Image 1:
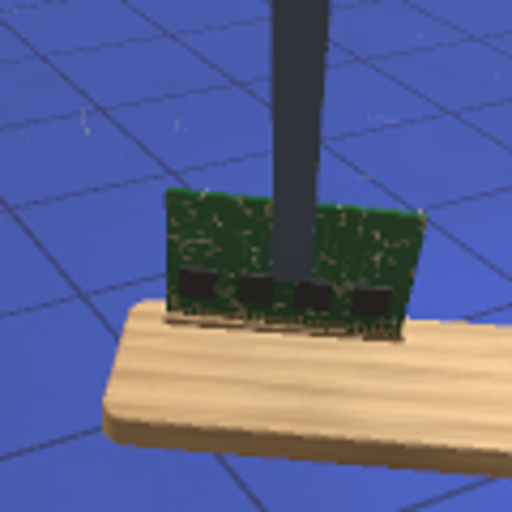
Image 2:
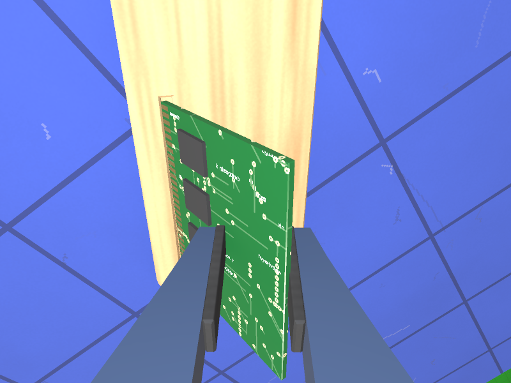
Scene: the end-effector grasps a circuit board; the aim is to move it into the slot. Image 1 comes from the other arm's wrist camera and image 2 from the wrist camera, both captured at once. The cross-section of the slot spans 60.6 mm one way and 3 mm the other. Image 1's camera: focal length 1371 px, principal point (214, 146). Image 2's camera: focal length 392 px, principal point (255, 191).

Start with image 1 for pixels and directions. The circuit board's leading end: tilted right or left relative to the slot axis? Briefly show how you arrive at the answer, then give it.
Leading end at (283, 322)
10 mm back along its center line: (285, 301)
If it were straight, that would be at (285, 288)
The difference has a component of 1.1 px right
At about 4.03 px/mm, that's 1.1 / 4.03 = 0.3 mm
Its tail end leans asin(0.3 / 10) = 2° that way, so its leading end points left
Answer: left
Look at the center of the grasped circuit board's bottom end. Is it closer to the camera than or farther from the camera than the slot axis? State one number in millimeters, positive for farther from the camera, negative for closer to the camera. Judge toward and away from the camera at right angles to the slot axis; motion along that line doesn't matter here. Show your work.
Image 1: leading end at (283, 322), slot at (282, 329)
Image 2: leading end at (175, 197), slot at (177, 195)
Let g be the gap along the axis, d the offset away from image 1's camera, and s the offset to the right in image 1
s ≈ 0.1 mm
In image 1 it looks 1.6 mm out along the axis: 0.84 g + 0.54 d = 1.6
In image 2 it looks -0.7 mm across the axis (right is positive): -1.0 d - 0.02 s = -0.7
Solving: g = 1.5 mm, d = 0.7 mm
Answer: 0.7
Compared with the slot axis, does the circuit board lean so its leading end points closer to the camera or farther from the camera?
farther
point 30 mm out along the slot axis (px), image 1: (288, 225)
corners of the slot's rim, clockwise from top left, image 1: (164, 317), (402, 335), (403, 341), (162, 323)
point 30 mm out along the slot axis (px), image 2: (184, 258)
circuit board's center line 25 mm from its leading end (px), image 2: (221, 235)
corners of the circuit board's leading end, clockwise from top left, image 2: (160, 104), (166, 103), (186, 270), (182, 272)
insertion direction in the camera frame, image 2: [-0.23, -0.50, 0.84]
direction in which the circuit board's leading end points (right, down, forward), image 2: [-0.61, -0.37, 0.69]
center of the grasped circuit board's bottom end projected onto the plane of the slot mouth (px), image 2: (175, 195)
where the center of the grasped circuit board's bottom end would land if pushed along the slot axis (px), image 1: (282, 328)
